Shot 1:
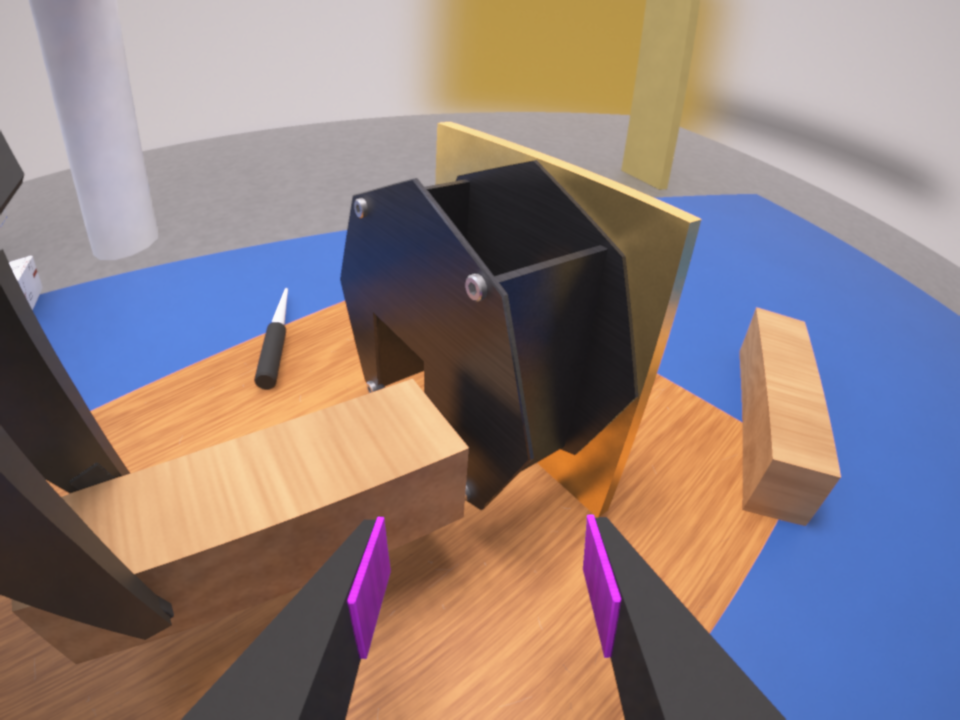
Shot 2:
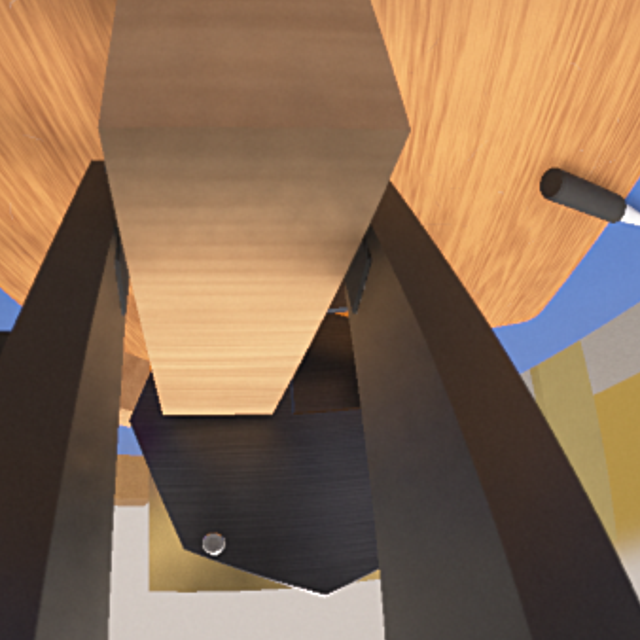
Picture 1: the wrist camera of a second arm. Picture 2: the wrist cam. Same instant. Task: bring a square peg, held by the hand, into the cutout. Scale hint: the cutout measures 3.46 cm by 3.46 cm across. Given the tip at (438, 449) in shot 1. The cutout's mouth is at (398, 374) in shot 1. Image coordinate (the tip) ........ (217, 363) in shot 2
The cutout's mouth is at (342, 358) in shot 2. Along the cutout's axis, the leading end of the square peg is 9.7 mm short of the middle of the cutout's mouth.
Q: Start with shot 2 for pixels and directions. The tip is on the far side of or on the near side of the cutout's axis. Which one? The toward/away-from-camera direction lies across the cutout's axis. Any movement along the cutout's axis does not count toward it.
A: Near side
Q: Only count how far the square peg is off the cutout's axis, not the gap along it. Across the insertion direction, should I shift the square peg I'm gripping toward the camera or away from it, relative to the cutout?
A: I should shift it away from the camera.
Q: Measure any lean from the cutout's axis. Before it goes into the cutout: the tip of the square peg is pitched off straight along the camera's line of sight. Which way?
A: Toward the lens
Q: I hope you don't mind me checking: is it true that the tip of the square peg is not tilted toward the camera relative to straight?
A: No
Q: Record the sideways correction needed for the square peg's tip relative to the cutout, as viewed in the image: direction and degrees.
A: Right, 4°
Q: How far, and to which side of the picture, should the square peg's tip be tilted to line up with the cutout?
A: 4° to the right
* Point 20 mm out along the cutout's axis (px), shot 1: (350, 393)
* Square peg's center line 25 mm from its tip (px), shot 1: (366, 477)
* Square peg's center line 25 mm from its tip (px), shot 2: (220, 336)
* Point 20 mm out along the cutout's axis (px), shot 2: (351, 338)
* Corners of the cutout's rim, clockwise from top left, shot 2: (287, 314), (384, 307), (398, 402), (295, 411)
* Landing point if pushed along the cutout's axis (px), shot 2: (218, 371)
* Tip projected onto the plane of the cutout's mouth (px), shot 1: (462, 437)
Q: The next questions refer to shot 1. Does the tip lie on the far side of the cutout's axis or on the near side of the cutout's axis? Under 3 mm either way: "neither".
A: Near side
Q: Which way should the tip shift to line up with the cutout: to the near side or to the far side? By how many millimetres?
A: Far side, 30.0 mm
